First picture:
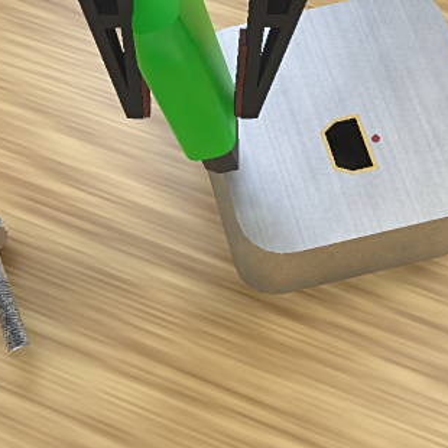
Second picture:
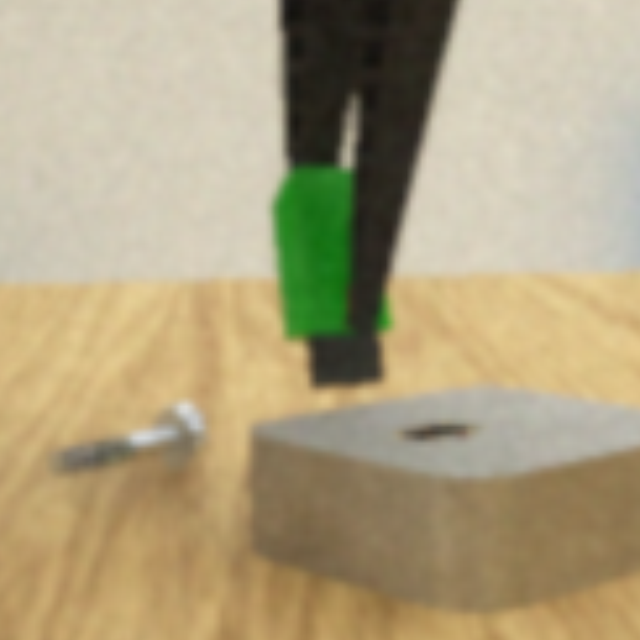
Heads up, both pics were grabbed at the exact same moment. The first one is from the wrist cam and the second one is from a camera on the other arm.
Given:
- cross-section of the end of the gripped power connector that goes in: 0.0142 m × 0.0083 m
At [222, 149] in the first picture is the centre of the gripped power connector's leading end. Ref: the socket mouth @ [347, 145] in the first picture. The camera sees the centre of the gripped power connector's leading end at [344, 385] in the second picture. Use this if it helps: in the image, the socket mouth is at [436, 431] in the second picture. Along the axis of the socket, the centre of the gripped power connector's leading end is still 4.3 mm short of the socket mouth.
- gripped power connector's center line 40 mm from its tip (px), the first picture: [160, 8]
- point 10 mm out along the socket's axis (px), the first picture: [356, 117]
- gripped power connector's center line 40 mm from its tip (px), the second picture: [323, 185]
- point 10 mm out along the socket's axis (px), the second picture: [435, 377]
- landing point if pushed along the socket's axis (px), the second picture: [345, 407]
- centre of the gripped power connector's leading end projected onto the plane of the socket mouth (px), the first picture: [222, 160]
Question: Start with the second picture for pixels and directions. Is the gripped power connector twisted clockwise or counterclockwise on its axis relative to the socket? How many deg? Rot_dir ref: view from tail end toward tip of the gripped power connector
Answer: clockwise, 14 deg
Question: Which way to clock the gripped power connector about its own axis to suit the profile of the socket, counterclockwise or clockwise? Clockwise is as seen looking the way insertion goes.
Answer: counterclockwise
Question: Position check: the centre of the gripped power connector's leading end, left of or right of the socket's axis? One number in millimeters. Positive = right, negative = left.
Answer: -17
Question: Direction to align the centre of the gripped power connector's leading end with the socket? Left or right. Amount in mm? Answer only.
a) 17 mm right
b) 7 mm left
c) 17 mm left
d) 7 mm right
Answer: a
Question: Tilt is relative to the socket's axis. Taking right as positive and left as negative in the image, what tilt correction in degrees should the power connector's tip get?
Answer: -6°
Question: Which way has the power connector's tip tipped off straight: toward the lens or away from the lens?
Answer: Toward the lens, by 16°.
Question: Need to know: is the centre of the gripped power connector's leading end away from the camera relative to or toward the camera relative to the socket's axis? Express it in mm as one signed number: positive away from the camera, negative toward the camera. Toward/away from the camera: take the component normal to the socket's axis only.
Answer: +26
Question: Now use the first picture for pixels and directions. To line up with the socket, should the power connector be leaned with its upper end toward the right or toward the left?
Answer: Its upper end should be leaned toward the right.
